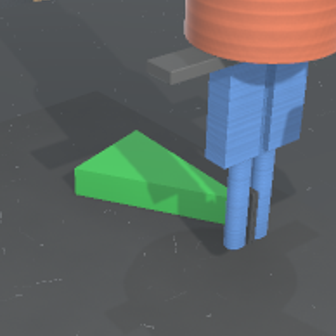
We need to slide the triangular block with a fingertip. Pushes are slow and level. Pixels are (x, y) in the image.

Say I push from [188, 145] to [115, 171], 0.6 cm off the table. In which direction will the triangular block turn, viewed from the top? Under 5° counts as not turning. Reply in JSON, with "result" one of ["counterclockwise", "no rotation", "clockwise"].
{"result": "counterclockwise"}
